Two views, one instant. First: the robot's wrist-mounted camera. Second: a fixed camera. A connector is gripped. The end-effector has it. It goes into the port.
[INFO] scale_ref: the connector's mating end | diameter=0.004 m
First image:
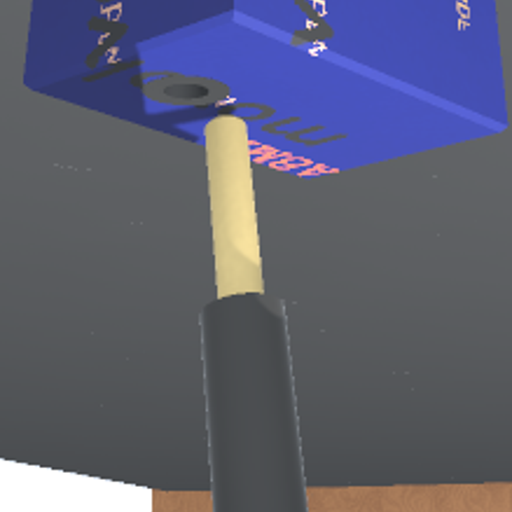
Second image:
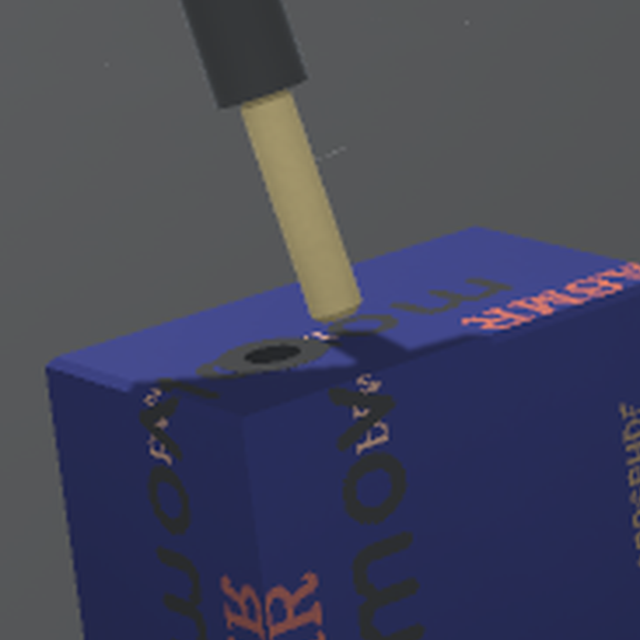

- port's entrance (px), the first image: (186,90)
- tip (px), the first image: (225,122)
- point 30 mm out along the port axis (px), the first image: (172,459)
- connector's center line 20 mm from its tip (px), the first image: (244,335)
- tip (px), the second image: (339,316)
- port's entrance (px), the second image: (272,354)
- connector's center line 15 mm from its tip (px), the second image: (275,130)
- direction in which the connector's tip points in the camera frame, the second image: [0.30, 0.95, 0.11]
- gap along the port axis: 1.4 mm
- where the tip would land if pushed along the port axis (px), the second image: (341,334)
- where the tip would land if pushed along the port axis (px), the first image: (225,107)
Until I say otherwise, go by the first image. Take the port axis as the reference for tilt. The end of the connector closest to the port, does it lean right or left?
It leans left.
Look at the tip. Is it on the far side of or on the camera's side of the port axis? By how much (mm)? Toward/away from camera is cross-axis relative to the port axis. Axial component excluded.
4.6 mm to the far side
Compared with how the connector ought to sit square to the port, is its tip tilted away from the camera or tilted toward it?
Away from the camera
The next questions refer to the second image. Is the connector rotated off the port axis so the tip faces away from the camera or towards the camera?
towards
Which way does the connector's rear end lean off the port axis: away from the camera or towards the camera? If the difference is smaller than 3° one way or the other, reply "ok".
away
